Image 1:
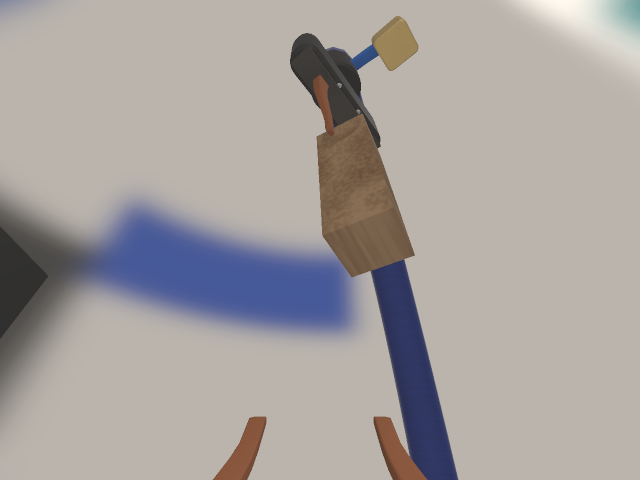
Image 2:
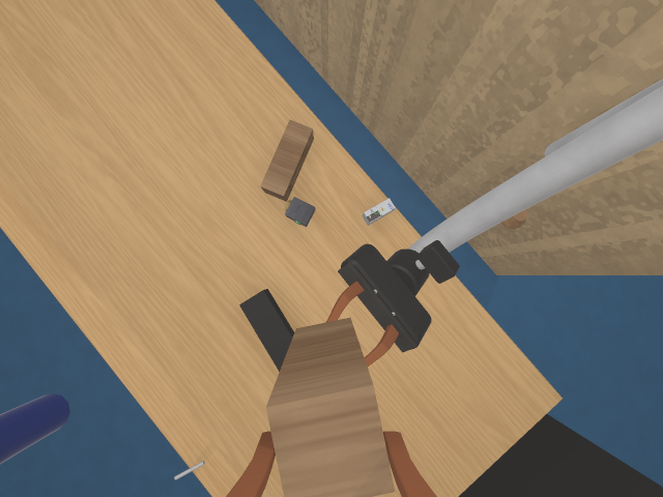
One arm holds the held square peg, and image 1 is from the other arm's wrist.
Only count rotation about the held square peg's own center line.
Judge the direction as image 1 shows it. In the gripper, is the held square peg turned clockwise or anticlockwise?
Clockwise
